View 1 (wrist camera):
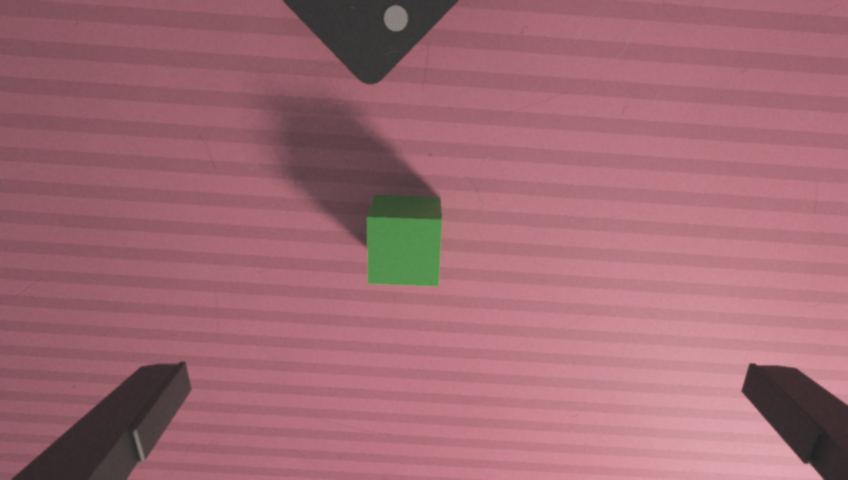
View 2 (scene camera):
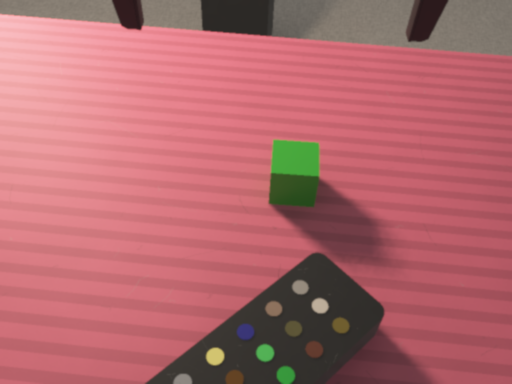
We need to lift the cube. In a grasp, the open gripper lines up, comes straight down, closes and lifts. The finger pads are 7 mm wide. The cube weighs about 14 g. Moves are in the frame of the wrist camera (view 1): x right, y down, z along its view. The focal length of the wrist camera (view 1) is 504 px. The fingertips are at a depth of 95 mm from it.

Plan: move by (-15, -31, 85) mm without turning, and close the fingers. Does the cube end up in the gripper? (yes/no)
yes

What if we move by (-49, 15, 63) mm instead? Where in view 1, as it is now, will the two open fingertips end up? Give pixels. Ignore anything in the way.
(127, 368) and (458, 369)

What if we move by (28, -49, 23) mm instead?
(354, 141) and (800, 140)
